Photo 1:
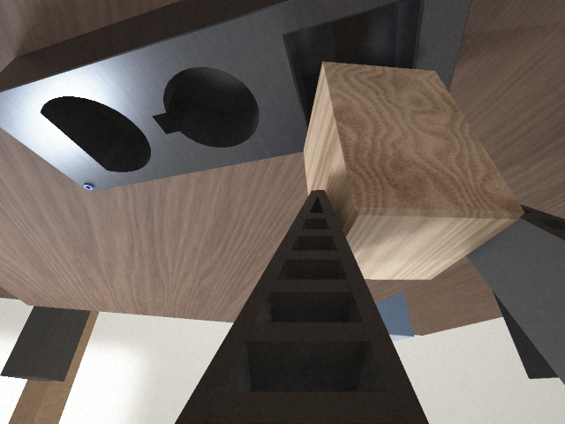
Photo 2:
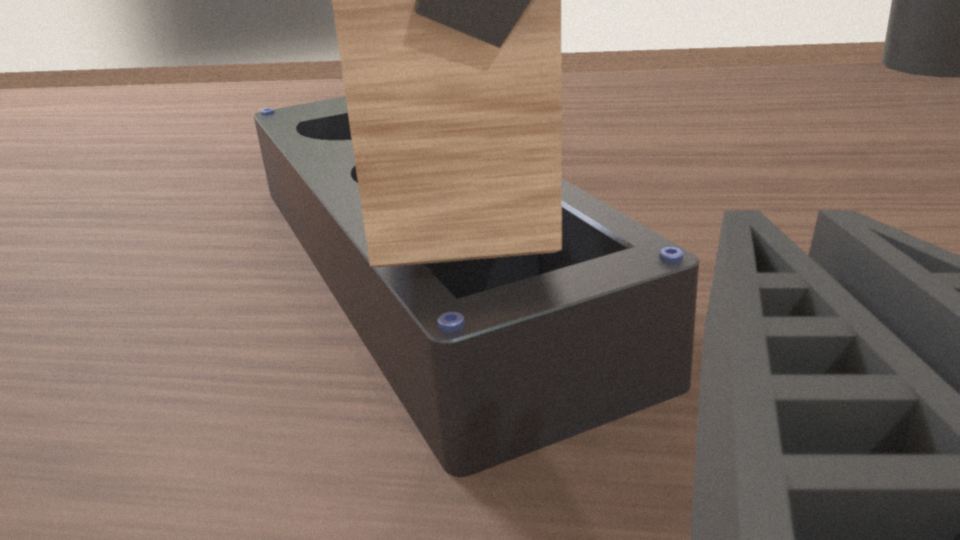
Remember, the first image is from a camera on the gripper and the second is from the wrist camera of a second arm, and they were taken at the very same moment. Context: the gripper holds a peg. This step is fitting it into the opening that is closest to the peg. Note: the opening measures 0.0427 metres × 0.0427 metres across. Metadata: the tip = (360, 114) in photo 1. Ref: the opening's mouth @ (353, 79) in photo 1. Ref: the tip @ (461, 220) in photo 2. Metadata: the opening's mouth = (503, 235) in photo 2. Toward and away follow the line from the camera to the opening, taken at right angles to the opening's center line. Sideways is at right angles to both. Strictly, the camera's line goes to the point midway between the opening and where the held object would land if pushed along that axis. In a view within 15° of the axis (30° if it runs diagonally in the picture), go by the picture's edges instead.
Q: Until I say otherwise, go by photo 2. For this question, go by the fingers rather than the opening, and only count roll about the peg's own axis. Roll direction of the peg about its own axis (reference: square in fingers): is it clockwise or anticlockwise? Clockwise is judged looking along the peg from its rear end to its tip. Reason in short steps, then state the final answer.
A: Across its tip, its midline runs from (379, 227) to (541, 214)
Square in the fingers, that would run from (380, 231) to (540, 210)
So it's rolled about 6° clockwise
Answer: clockwise
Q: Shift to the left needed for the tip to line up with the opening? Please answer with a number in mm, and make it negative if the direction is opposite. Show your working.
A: Tip at (461, 220), opening at (503, 235)
Gap along the axis ≈ 6.9 mm
Pushed straight in, it lands at (463, 248)
Its miss has a component of 40.8 px to the left
Scale that way ≈ 4.23 px/mm
Offset = 40.8 / 4.23 = 9.6 mm
Answer: -9.6
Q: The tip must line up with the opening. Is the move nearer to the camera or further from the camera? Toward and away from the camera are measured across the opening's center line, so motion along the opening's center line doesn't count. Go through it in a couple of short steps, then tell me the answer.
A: Photo 2: tip at (461, 220), opening at (503, 235)
Photo 1: tip at (360, 114), opening at (353, 79)
Let g be the gap along the axis, d the offset away from photo 2's camera, and s the offset to the right in photo 2
s ≈ -9.7 mm
In photo 2 it looks 3.9 mm out along the axis: 0.91 g + 0.42 d + 0.01 s = 3.9
In photo 1 it looks -0.6 mm across the axis (right is positive): -0.85 d + 0.53 s = -0.6
Solving: g = 6.9 mm, d = -5.3 mm
Answer: further
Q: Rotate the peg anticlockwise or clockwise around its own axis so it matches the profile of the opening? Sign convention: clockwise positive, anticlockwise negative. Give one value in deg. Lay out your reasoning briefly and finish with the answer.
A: Across its tip, its midline runs from (379, 227) to (541, 214)
Matched to the opening, that would run from (384, 240) to (532, 202)
So it's rolled about 21° clockwise
Answer: -21
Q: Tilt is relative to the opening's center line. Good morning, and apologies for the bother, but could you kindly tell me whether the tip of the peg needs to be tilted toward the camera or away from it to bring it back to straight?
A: Toward
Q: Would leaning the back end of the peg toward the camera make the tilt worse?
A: Yes
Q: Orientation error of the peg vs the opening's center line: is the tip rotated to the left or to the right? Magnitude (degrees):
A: 1° left
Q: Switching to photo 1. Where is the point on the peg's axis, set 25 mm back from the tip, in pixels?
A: (373, 159)
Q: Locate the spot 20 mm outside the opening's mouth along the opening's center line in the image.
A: (361, 112)
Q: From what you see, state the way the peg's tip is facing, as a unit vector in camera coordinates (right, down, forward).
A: [-0.03, -0.83, 0.56]
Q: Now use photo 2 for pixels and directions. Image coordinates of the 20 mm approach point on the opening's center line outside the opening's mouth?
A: (498, 155)
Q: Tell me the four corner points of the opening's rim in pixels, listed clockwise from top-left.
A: (390, 225), (538, 188), (630, 246), (457, 296)
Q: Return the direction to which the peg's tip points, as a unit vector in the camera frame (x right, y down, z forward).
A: [0.05, 0.87, 0.50]
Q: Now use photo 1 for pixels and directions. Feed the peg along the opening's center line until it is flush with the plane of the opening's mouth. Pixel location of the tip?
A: (357, 103)
